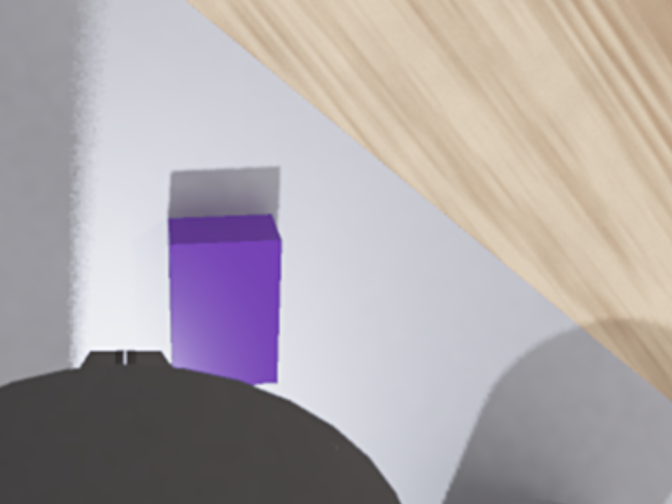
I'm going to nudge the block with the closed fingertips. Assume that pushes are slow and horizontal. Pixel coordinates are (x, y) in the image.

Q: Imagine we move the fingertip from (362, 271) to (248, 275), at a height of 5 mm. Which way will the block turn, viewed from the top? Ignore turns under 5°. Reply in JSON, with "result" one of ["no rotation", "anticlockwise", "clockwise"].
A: {"result": "anticlockwise"}

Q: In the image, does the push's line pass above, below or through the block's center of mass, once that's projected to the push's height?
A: Above it

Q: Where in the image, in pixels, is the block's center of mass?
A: (222, 301)

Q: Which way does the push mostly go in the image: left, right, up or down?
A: left
